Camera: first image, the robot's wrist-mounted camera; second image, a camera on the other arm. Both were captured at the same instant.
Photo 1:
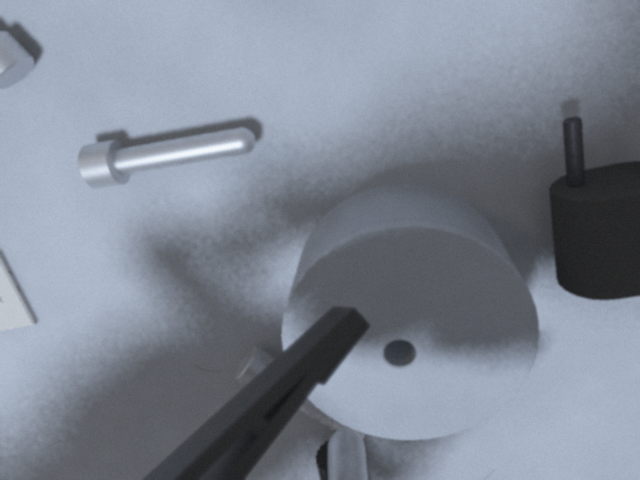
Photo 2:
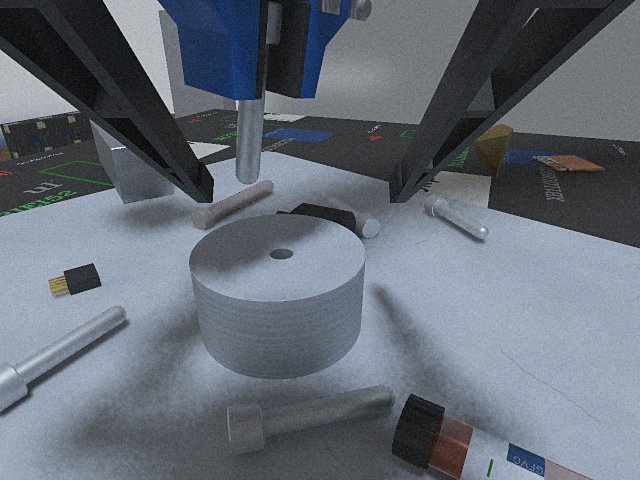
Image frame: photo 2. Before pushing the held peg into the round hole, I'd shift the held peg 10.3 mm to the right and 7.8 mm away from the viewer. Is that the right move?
Not yet. Tilt the held peg's rear end 8° to the left, pivoting on its leading end. Then make that move, and guide it straight in.
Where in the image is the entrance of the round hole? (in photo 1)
(399, 354)
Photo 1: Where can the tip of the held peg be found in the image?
(345, 433)
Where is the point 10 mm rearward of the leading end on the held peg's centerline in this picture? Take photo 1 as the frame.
(347, 476)
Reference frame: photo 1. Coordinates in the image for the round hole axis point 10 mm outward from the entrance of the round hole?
(402, 378)
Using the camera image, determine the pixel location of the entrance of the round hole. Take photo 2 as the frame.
(281, 253)
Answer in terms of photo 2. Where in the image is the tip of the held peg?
(246, 183)
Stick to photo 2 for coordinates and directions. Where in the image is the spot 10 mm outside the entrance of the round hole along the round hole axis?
(280, 228)
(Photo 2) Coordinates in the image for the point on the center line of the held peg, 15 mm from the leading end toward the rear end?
(249, 136)
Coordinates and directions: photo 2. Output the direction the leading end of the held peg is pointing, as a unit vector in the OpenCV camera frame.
[-0.13, 0.88, 0.45]
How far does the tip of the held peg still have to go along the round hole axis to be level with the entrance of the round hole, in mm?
30.2 mm
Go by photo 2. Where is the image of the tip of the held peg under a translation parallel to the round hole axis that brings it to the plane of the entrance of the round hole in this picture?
(253, 266)
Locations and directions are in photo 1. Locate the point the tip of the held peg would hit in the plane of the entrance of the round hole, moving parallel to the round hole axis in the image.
(350, 348)
